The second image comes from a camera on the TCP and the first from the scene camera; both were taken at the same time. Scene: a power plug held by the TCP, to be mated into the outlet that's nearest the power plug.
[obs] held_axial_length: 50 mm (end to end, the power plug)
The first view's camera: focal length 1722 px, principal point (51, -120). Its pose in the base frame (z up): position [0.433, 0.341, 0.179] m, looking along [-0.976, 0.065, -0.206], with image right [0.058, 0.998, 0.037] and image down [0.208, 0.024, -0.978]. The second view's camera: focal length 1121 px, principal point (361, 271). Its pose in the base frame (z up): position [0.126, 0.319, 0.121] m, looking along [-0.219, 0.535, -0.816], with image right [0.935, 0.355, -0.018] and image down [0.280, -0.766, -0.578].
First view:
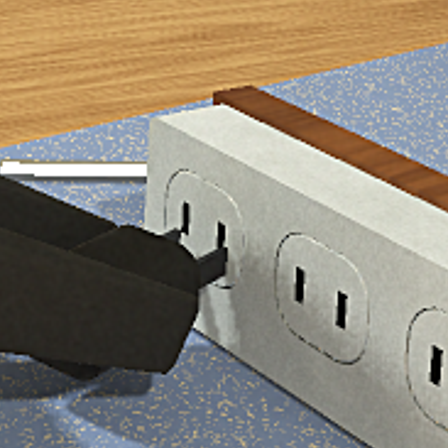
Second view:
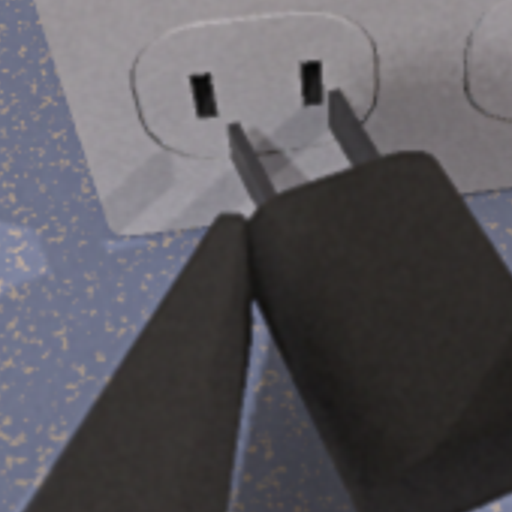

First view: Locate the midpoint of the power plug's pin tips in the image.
(201, 250)
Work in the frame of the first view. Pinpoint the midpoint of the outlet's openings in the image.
(203, 228)
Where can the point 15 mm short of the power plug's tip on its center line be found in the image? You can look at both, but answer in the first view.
(159, 272)
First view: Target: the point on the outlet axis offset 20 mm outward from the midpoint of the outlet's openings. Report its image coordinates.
(129, 246)
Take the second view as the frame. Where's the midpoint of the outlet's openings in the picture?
(258, 90)
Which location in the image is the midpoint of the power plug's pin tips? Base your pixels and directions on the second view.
(283, 122)
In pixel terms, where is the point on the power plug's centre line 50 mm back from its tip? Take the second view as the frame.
(483, 474)
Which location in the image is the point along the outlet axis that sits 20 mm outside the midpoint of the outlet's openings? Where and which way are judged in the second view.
(275, 223)
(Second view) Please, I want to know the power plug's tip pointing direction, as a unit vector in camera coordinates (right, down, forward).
[-0.42, -0.74, 0.52]
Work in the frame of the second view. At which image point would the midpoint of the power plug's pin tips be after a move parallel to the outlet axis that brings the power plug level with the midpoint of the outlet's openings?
(281, 109)
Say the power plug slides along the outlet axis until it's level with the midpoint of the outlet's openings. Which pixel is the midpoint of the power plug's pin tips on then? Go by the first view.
(209, 248)
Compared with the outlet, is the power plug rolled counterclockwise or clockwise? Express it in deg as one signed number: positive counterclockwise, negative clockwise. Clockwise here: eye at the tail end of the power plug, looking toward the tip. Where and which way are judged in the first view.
-1.1
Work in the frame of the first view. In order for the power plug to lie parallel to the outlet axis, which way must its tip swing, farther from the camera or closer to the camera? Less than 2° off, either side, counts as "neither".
Closer
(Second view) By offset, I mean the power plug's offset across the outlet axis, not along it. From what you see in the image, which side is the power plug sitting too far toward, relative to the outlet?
The right
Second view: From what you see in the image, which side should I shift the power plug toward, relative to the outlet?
The left
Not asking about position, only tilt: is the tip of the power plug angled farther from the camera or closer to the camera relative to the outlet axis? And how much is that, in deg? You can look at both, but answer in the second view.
Closer, 0.9°
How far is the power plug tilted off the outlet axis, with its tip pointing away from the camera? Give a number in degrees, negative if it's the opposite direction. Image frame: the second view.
-0.9
